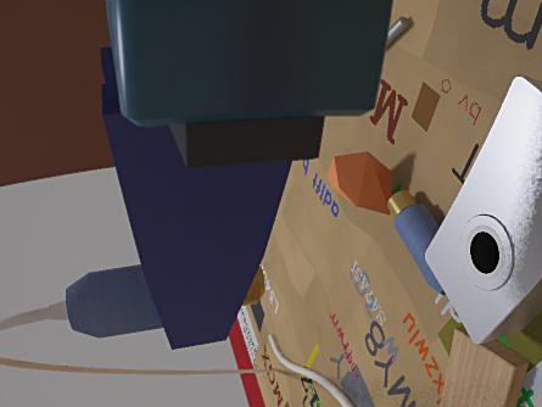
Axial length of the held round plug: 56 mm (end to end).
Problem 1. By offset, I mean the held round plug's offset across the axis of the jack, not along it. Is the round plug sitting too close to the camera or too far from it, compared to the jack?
Too far
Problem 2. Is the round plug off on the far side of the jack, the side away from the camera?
Yes
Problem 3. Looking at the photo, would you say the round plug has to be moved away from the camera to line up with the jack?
No
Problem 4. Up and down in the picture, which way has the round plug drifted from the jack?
Up
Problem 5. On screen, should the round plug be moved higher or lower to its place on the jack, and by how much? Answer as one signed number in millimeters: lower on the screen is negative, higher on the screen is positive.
-2.9 mm
